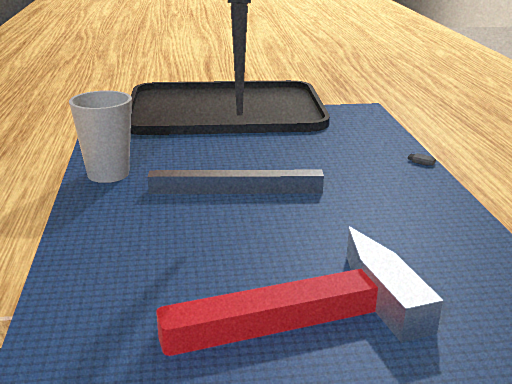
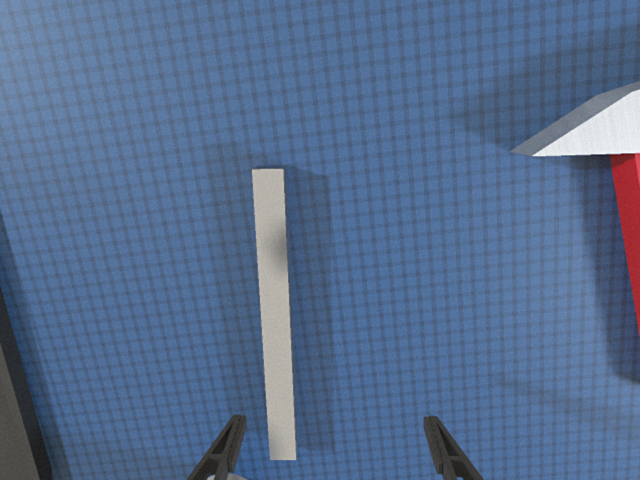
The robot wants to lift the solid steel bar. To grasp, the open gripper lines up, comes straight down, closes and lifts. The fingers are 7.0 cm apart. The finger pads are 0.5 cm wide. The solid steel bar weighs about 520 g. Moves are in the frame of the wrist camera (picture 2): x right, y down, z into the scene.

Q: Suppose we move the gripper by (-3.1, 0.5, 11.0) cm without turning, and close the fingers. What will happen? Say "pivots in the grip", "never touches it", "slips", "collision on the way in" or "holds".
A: holds

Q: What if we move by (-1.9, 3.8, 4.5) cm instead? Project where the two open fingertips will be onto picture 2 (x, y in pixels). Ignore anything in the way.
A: (222, 460) and (363, 461)
